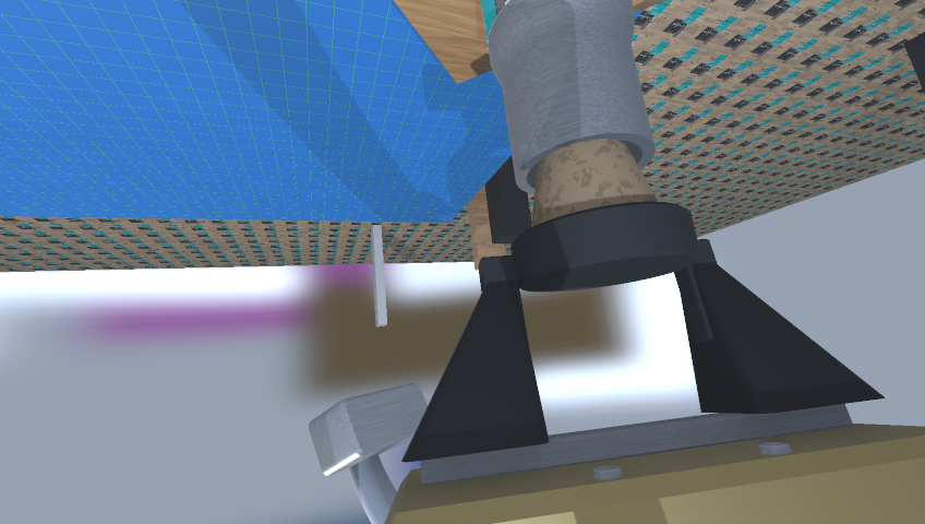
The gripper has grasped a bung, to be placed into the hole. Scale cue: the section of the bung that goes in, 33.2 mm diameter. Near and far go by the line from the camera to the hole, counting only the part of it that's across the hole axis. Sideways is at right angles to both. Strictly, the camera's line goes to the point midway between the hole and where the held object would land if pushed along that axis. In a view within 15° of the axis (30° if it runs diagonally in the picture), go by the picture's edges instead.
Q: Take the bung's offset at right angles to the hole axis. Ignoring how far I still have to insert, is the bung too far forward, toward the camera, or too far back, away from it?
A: It's too far forward.
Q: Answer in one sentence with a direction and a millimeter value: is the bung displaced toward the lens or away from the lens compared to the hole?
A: It is displaced 6 mm toward the lens.
